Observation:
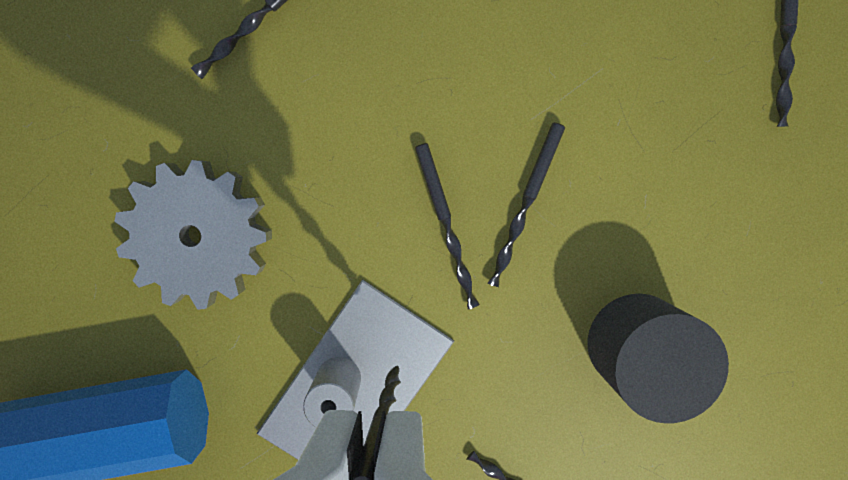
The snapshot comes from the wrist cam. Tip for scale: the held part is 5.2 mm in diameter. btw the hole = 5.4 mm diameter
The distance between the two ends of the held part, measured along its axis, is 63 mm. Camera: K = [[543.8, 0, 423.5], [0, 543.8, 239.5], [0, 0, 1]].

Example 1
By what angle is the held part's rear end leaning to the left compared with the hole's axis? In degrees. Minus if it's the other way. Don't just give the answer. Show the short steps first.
Leading end at (395,372)
50 mm back along its center line: (371,454)
If it were straight, that would be at (388,449)
The difference has a component of 14.5 px to the left
At about 4.14 px/mm, that's 14.5 / 4.14 = 3.5 mm
Its rear end leans asin(3.5 / 50) = 4° that way, so its leading end points to the right
=> 4
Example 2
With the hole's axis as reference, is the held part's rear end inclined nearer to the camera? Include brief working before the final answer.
Leading end at (395,372)
50 mm back along its center line: (371,454)
If it were straight, that would be at (388,449)
The difference has a component of 9.0 px further from the camera
At about 3.92 px/mm, that's 9.0 / 3.92 = 2.3 mm
Its rear end leans asin(2.3 / 50) = 3° that way, so its leading end points nearer to the camera
=> No
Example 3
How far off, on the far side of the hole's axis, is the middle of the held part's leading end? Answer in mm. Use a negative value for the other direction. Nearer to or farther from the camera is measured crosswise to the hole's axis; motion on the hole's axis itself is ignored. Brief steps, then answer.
Leading end at (395,372), hole at (328,407)
Gap along the axis ≈ 0.3 mm
Pushed straight in, it lands at (395,372)
Its miss has a component of 49.2 px nearer to the camera
Scale that way ≈ 2.87 px/mm
Offset = 49.2 / 2.87 = 17.1 mm
=> -17.1
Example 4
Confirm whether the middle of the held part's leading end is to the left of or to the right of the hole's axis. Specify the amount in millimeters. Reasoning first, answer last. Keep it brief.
Leading end at (395,372), hole at (328,407)
Gap along the axis ≈ 0.3 mm
Pushed straight in, it lands at (395,372)
Its miss has a component of 57.1 px to the right
Scale that way ≈ 3.0 px/mm
Offset = 57.1 / 3.0 = 19.0 mm
=> Right, 19.0 mm
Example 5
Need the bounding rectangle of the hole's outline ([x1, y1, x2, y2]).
[320, 399, 336, 415]
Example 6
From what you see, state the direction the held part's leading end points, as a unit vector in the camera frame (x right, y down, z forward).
[0.06, -0.16, 0.99]
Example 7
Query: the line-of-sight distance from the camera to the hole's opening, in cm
19.3 cm
